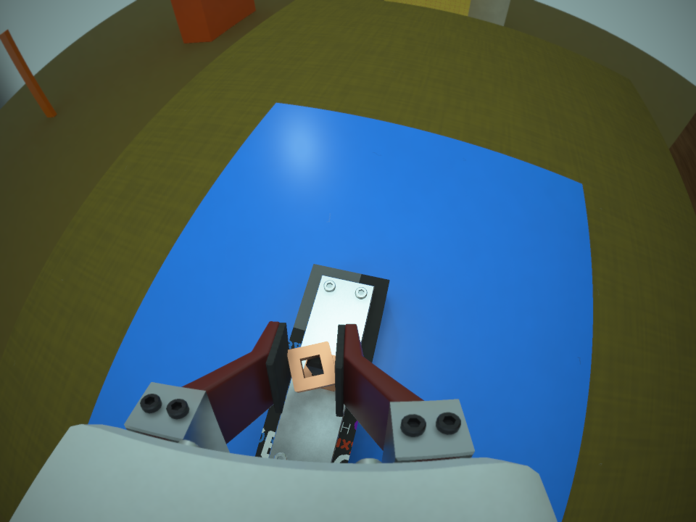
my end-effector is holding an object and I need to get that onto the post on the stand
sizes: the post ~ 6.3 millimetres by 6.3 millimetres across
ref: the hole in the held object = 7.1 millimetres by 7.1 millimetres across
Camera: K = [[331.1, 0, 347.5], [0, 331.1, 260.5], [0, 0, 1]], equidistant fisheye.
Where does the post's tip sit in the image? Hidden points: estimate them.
(315, 358)

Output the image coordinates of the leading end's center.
(313, 368)

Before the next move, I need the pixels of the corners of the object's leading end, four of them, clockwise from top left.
(288, 352), (329, 343), (339, 383), (296, 393)

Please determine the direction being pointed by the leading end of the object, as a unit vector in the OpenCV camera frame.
[0.02, 0.47, 0.88]

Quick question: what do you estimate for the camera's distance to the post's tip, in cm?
12.0 cm

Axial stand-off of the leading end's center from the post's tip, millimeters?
Can't tell exactly when looking along the axis: roughly 0 to 3 mm. A side view would settle it.

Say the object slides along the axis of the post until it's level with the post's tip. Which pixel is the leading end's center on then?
(313, 368)

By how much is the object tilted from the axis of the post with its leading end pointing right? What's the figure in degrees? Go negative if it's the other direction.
0

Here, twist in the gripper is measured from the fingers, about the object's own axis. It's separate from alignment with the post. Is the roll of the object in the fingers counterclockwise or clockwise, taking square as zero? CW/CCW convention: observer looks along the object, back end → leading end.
counterclockwise

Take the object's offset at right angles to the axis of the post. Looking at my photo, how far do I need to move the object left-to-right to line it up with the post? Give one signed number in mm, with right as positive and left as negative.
+0.8 mm

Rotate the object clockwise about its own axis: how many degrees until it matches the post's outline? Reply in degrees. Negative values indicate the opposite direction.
28

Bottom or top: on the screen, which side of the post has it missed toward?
bottom

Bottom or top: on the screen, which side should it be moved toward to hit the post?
top
